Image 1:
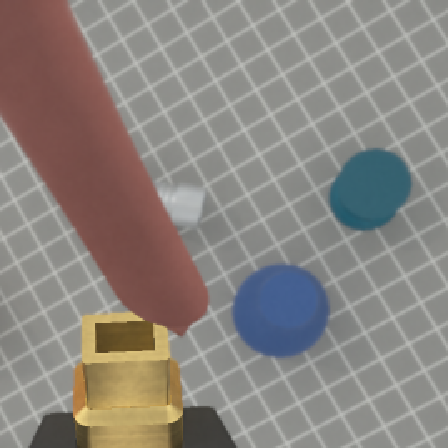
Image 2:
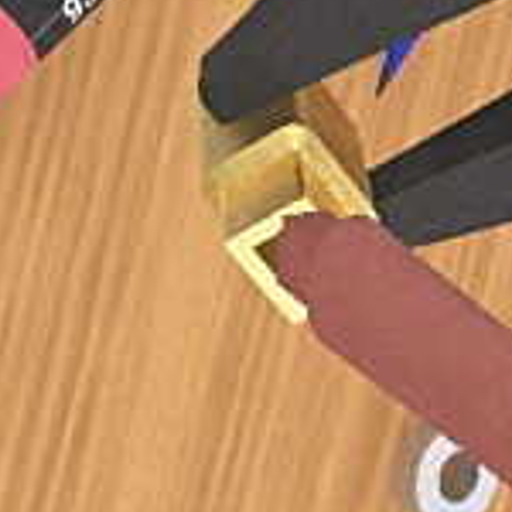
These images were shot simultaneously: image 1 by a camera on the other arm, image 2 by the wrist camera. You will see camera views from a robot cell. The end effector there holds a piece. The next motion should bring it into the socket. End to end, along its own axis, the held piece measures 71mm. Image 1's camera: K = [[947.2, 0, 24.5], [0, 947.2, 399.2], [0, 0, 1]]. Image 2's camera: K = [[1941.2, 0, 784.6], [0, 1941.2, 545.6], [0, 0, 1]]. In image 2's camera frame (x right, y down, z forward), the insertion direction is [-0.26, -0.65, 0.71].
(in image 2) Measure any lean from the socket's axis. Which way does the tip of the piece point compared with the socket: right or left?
Left
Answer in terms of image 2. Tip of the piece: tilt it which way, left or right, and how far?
28° to the right
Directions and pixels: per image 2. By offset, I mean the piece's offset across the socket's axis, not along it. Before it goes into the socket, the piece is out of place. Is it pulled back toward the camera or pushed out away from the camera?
Pulled back
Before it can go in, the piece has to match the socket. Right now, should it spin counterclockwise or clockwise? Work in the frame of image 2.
counterclockwise
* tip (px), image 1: [171, 309]
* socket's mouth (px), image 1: [124, 336]
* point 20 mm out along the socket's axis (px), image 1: [117, 182]
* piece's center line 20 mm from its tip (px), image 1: [121, 223]
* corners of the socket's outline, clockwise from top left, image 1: [94, 323], [153, 320], [155, 350], [95, 353]
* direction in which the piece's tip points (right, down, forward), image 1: [0.34, 0.26, 0.90]
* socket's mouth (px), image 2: [299, 262]
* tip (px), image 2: [299, 244]
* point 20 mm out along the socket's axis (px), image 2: [324, 416]
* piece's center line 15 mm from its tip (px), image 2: [418, 337]
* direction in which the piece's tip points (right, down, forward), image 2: [-0.68, -0.51, 0.52]
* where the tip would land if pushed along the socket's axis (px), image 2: [292, 201]
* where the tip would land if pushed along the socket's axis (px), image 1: [170, 352]
